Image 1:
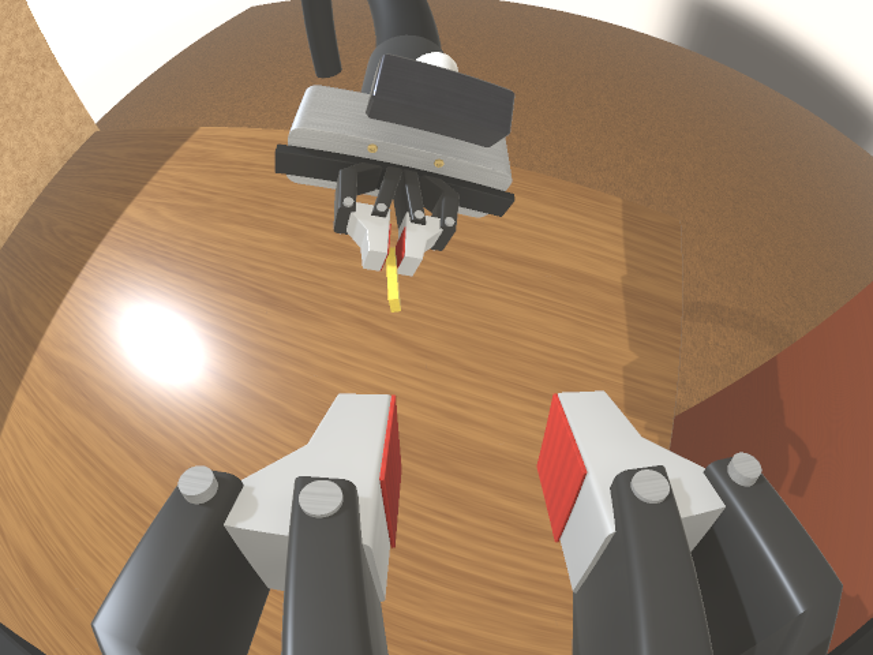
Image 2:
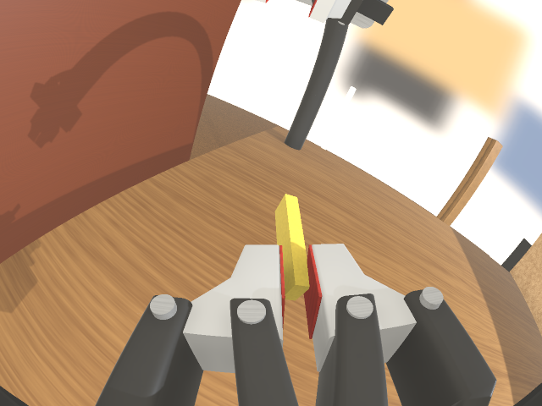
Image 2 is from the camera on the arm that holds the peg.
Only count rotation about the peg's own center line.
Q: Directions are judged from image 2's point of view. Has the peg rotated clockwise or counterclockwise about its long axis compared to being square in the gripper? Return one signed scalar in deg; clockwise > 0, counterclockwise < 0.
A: 21.8
